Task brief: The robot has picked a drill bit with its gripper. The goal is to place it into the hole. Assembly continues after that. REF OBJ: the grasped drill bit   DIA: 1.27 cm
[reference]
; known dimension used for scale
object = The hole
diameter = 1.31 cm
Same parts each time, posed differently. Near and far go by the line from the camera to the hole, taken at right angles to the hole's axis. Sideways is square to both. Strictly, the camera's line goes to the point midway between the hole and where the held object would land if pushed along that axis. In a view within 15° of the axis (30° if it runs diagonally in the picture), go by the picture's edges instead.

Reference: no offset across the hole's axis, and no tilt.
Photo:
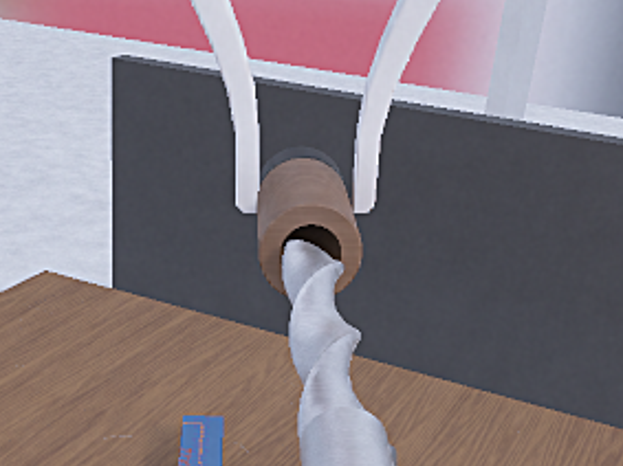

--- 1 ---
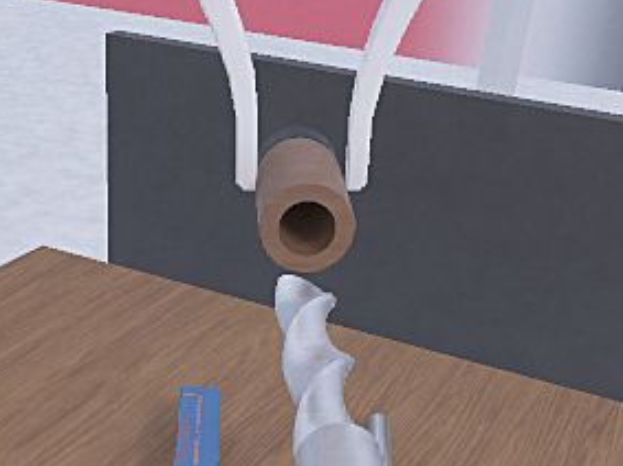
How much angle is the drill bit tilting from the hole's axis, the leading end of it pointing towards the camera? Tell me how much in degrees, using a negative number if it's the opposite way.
-5
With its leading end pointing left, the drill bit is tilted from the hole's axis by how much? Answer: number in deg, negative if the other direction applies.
1
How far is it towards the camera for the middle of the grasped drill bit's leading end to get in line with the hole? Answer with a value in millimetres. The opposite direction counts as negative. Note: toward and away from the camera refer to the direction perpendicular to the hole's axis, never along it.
6

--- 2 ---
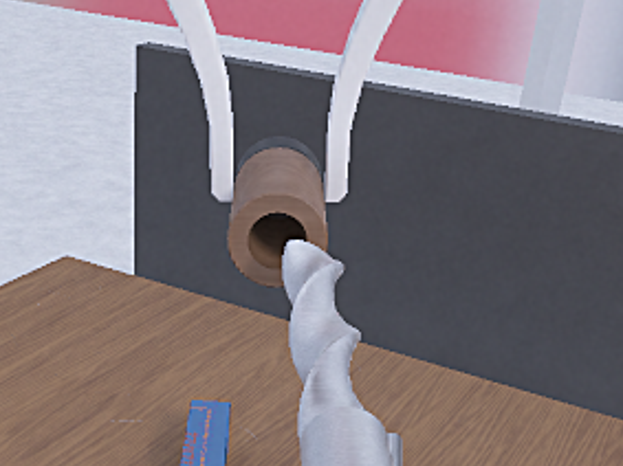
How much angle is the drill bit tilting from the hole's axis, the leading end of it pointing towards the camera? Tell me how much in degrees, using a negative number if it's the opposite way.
-1
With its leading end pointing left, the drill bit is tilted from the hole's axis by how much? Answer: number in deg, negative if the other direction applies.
2

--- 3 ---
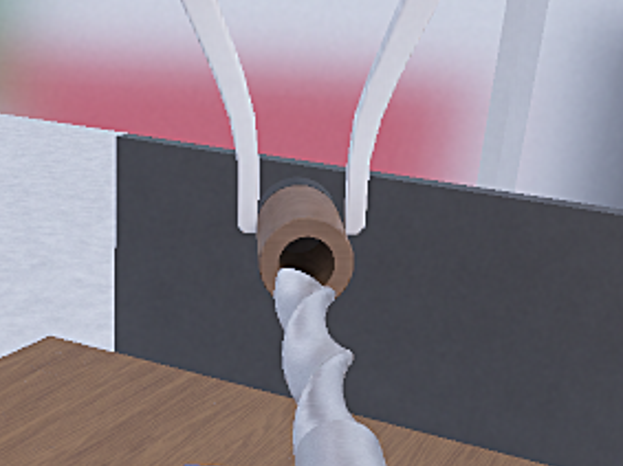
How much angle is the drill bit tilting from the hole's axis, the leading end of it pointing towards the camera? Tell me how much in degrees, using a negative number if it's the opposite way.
2
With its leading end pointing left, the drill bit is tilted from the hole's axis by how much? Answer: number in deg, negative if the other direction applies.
0
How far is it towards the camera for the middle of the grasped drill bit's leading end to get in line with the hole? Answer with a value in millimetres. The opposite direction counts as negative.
-1

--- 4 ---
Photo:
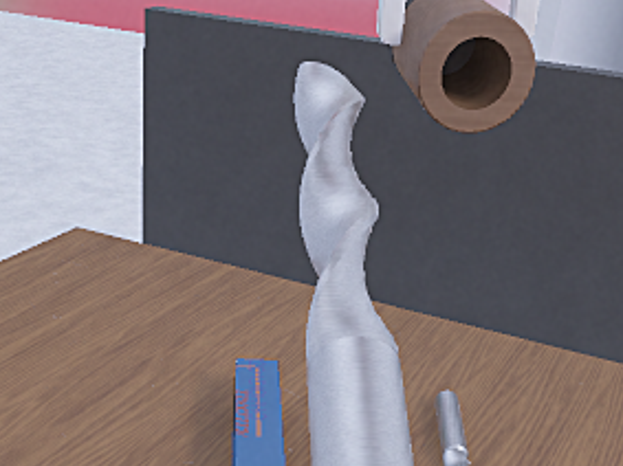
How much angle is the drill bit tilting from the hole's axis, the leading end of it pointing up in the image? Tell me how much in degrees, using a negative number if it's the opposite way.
18
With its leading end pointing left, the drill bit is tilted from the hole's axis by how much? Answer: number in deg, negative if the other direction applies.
-1
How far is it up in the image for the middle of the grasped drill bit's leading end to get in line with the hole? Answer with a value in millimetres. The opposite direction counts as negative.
1

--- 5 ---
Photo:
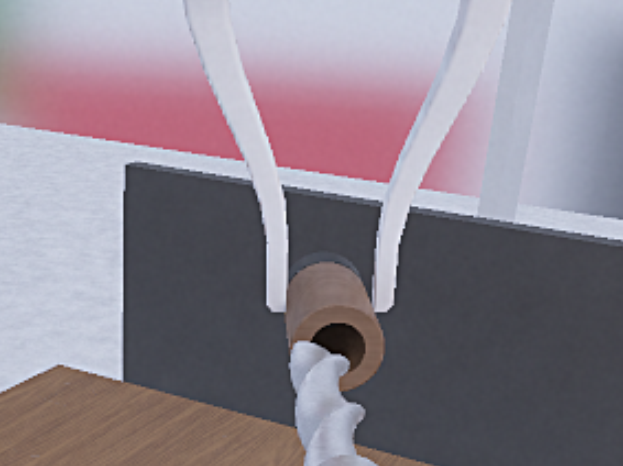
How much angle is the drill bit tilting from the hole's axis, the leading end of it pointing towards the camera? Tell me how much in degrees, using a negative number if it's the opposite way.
-6
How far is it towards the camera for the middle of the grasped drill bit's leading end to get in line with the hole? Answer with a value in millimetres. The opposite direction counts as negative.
-3

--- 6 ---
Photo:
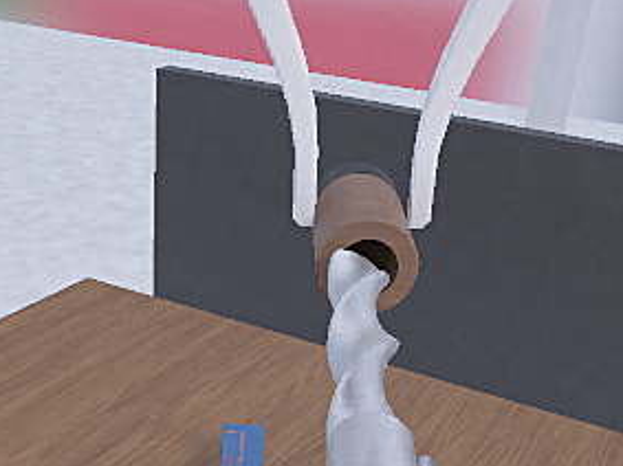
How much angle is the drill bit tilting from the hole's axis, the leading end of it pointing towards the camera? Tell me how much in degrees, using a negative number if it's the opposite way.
-1
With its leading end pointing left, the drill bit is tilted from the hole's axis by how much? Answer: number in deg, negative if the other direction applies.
-2
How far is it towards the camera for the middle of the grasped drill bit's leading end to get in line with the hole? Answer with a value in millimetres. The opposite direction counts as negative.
-2

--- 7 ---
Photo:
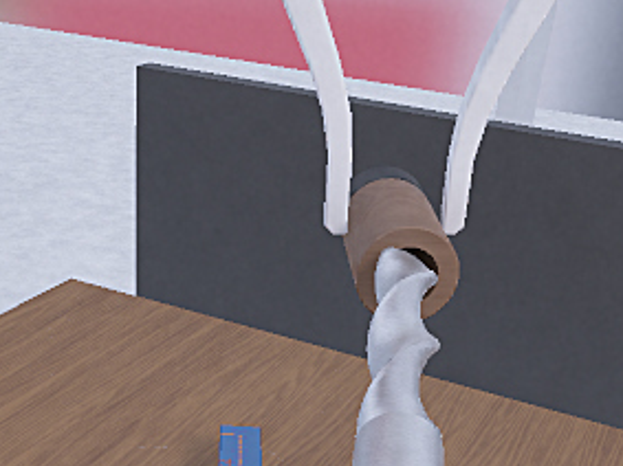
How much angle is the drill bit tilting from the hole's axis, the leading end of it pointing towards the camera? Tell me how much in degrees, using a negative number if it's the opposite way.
-4
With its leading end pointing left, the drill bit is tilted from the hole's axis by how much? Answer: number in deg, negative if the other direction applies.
-8
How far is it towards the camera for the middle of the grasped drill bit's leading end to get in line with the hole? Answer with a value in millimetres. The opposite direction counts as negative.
-3
